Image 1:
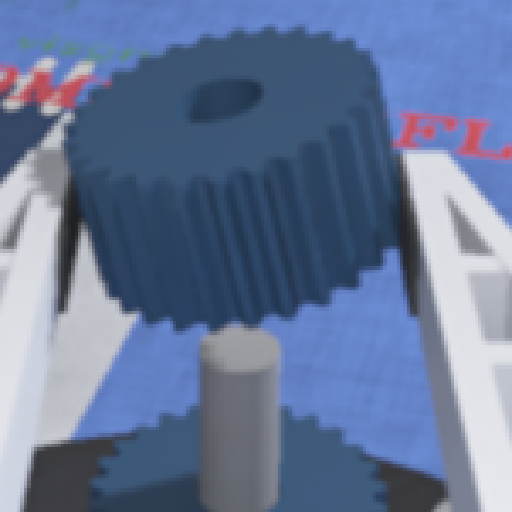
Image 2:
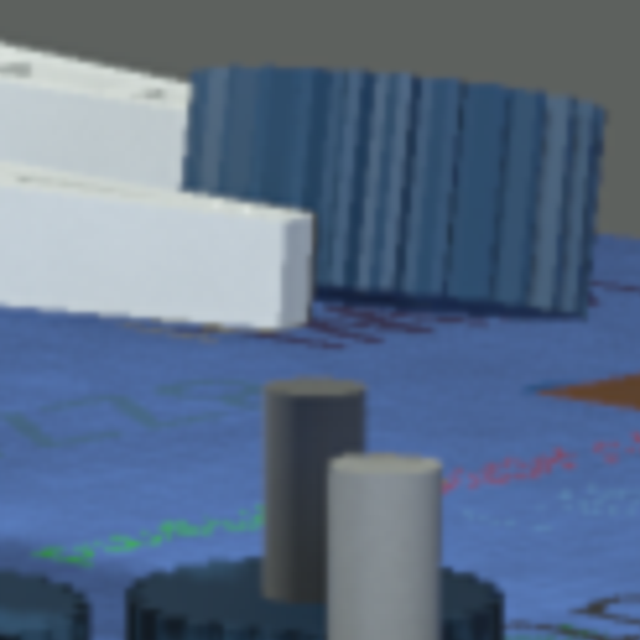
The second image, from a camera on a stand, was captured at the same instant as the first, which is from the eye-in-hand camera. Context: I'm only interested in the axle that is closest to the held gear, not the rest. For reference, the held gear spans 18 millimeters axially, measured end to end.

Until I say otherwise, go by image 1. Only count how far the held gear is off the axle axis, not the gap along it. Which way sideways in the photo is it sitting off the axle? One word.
right
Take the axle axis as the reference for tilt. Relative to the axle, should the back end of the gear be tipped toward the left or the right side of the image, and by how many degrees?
Toward the right side, 13 degrees
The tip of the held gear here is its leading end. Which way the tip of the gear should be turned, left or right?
It should be turned to the left.
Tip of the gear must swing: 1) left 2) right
1
